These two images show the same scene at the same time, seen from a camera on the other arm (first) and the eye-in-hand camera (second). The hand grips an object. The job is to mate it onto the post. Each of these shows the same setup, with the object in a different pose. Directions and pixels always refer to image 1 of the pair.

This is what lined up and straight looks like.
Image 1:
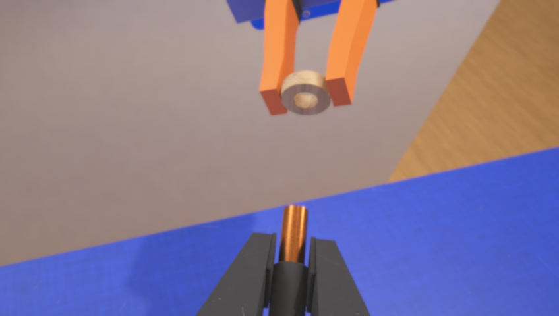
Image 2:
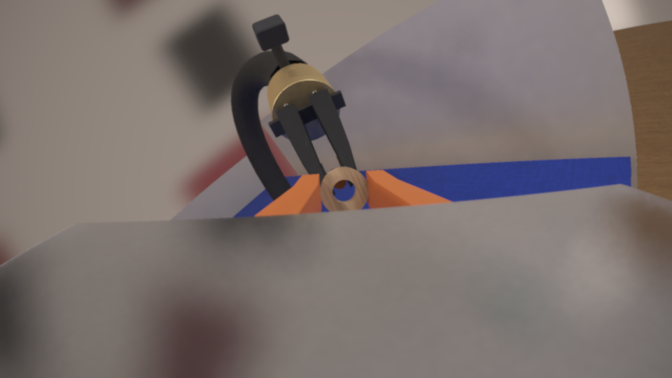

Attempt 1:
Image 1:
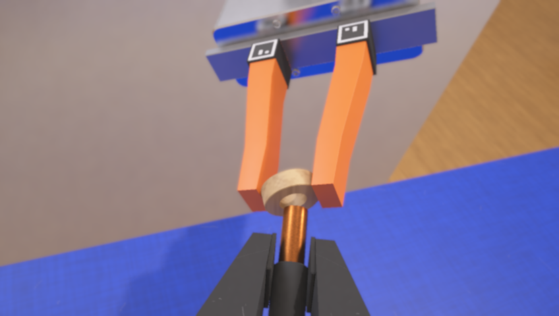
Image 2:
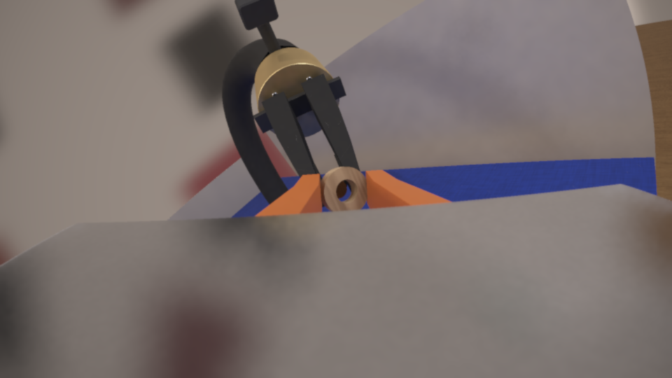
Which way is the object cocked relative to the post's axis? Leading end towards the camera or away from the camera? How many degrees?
towards, 7°
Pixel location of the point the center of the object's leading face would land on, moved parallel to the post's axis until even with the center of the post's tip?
(292, 210)
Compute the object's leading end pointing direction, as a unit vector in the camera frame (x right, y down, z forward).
[0.23, 0.77, -0.59]

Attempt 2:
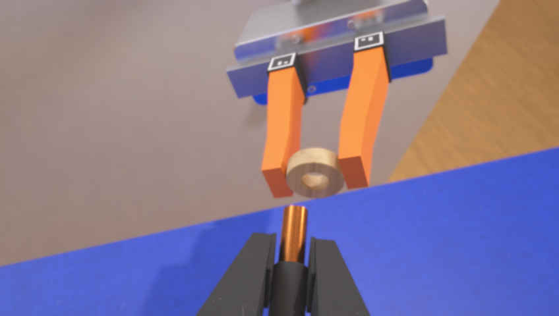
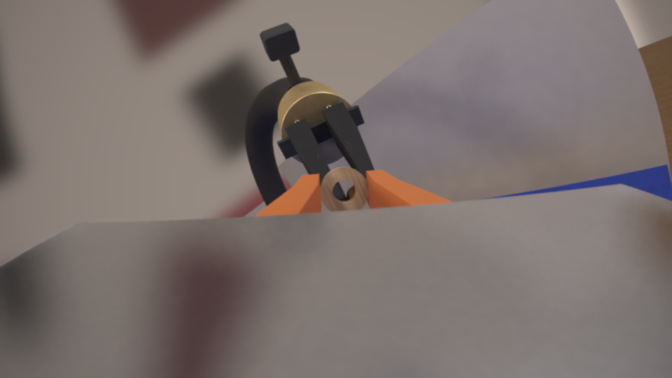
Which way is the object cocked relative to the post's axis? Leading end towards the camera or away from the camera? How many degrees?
towards, 11°
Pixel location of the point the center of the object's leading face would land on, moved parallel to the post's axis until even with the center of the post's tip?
(313, 207)
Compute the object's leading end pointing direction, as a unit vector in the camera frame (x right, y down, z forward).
[-0.11, 0.75, -0.66]

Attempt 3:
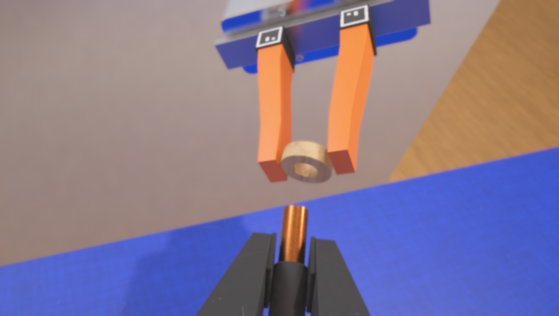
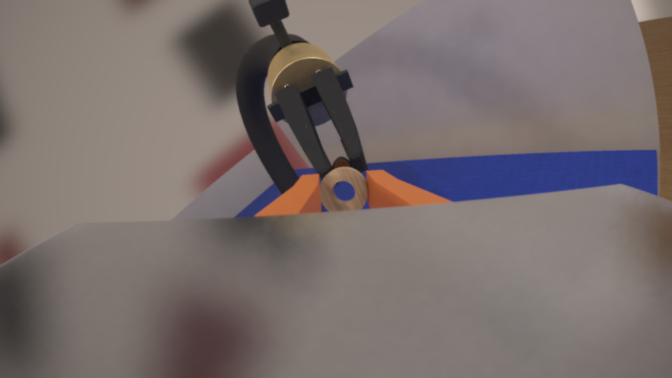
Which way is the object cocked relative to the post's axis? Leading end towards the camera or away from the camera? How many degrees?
towards, 1°
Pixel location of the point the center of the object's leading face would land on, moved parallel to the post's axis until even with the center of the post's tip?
(301, 219)
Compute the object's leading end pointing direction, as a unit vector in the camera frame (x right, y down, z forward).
[-0.25, 0.83, -0.50]

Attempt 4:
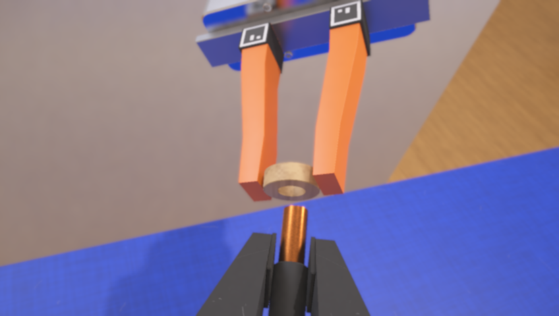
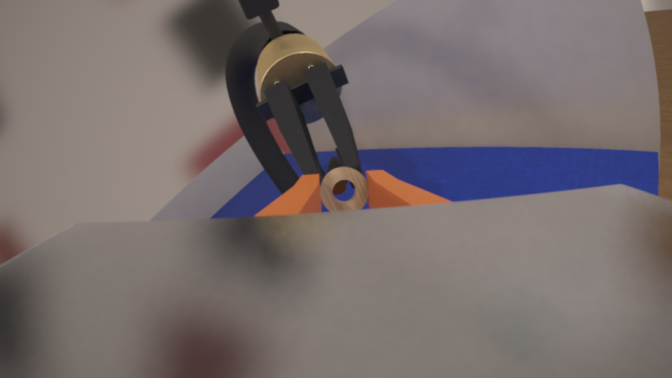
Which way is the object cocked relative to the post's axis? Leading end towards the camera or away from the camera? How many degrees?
away, 4°
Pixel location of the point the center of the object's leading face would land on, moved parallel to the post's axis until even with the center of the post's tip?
(289, 211)
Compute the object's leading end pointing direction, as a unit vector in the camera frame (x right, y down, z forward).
[-0.05, 0.90, -0.44]
